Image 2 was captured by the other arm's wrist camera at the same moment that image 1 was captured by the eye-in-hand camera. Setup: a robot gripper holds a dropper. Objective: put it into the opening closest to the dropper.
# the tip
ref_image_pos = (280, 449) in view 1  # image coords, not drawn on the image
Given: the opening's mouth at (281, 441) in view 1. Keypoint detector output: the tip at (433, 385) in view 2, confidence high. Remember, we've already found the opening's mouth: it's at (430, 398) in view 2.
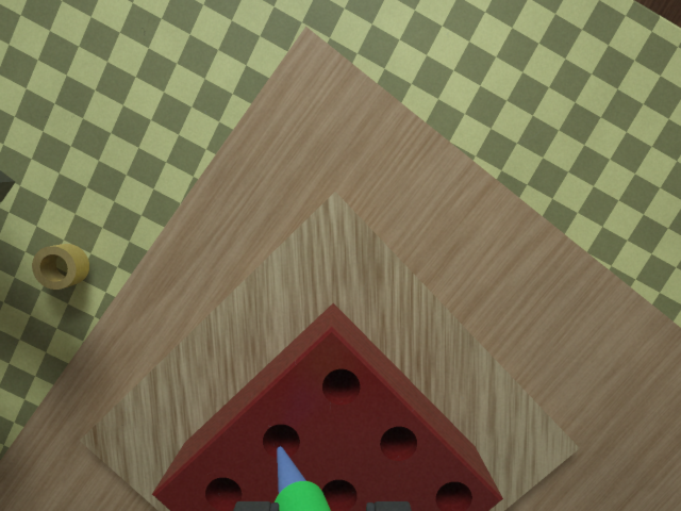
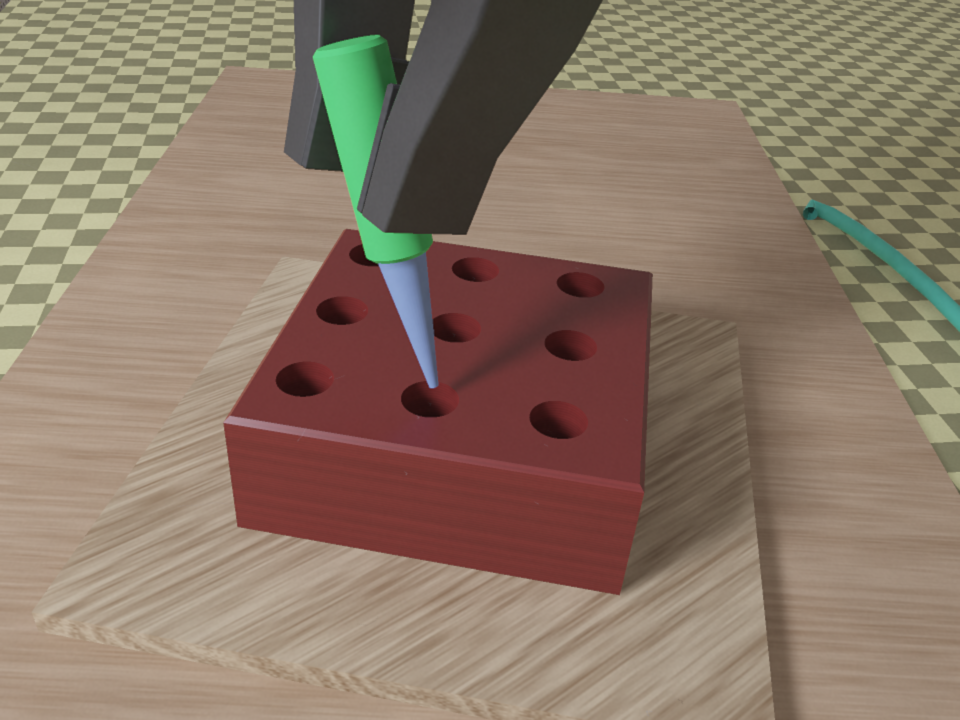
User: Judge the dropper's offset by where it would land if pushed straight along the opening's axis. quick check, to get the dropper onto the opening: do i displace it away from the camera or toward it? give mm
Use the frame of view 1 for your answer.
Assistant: toward the camera, 1 mm

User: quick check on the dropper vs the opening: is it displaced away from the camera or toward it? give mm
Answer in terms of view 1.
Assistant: away from the camera, 1 mm

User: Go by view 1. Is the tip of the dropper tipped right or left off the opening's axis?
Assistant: left

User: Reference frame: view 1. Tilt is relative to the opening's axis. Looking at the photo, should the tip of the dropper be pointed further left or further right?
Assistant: It should be pointed further right.

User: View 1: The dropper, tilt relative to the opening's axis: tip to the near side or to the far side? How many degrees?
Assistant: 10° to the far side
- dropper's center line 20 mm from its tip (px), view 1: (291, 482)
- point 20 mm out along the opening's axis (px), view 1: (271, 481)
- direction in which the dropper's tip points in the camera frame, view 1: [-0.29, -0.03, 0.96]
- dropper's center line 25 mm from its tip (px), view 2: (407, 278)
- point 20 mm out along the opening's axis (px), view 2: (433, 322)
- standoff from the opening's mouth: 3 mm
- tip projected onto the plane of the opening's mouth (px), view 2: (433, 397)
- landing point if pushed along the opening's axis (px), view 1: (281, 444)

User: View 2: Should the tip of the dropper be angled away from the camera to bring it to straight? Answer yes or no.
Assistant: yes

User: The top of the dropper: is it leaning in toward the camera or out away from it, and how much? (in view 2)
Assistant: Out away from the camera, 11 degrees

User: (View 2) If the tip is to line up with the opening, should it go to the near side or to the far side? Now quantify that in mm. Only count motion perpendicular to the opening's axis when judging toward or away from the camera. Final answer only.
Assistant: 1 mm to the near side
